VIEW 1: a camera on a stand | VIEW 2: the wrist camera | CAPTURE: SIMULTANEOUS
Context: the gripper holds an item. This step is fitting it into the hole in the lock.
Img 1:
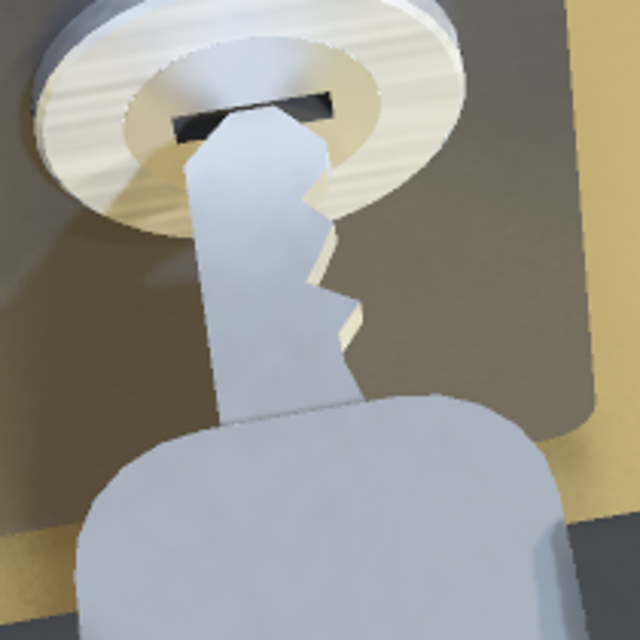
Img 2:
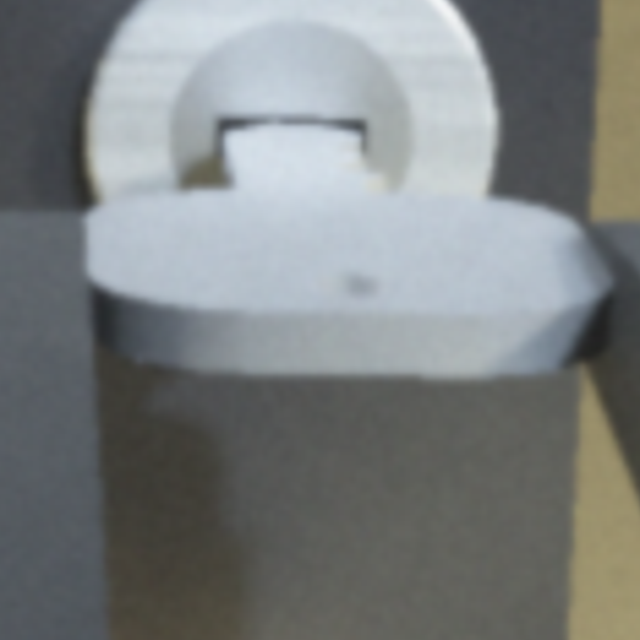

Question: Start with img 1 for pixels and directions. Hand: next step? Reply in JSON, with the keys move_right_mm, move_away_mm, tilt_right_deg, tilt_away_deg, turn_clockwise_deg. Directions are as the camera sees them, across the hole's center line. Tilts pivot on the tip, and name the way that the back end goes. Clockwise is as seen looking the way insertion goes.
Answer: {"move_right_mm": 0.0, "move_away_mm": 0.0, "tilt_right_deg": 0, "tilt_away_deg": 0, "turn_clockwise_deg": 0}

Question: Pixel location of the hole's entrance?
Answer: [253, 117]

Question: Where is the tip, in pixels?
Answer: [254, 119]

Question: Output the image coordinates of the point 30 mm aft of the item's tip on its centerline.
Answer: [327, 589]

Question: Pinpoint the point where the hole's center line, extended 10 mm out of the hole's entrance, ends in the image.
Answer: [276, 264]

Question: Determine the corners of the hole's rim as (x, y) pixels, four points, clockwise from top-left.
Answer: [170, 116], [330, 90], [334, 117], [176, 143]

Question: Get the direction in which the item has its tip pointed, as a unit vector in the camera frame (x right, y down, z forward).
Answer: [-0.19, -0.79, 0.58]

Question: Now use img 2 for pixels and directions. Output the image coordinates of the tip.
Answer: [292, 139]

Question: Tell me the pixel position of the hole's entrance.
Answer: [291, 138]

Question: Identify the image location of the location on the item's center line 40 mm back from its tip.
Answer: [352, 315]

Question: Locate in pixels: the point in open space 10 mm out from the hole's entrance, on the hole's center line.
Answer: [303, 175]

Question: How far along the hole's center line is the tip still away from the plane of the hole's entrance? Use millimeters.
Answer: 0.2 mm

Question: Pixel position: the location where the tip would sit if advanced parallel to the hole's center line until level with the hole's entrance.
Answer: [292, 139]

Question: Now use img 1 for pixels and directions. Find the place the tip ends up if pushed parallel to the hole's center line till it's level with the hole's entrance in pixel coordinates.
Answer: [254, 117]
